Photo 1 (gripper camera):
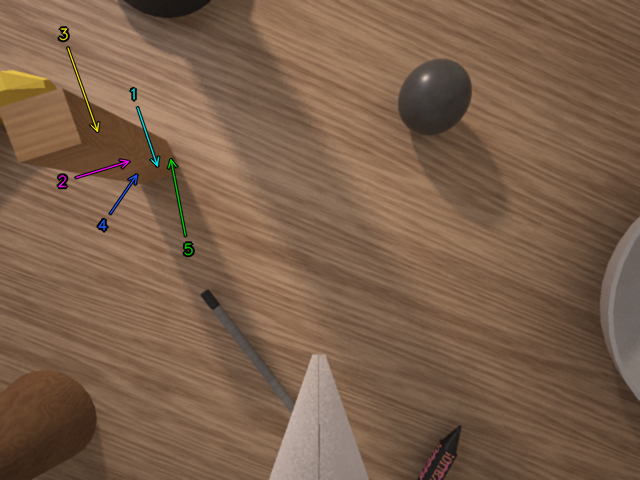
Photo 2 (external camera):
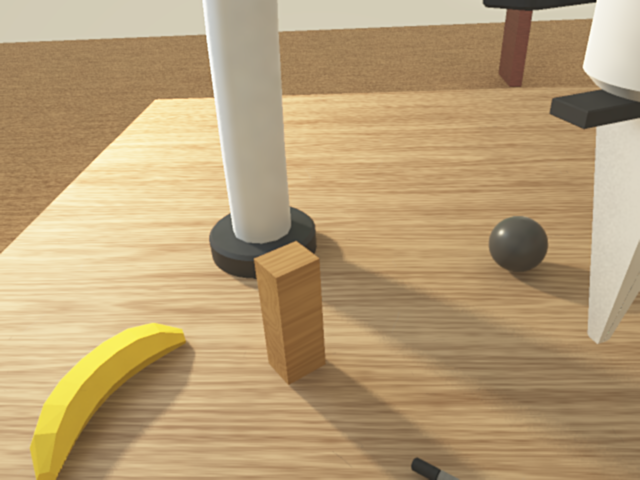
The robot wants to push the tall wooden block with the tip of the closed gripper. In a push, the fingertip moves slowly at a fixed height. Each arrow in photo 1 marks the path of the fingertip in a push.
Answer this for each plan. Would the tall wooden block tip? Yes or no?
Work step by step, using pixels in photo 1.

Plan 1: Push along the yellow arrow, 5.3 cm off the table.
Center of mass: [111, 148]
Path: [67, 47] to [97, 131]
The push is 5.3 cm up, and the edge of the base is 1.2 cm past the center of mass.
Tipping takes table friction over about 0.2, and most tables have more.
Answer: Yes
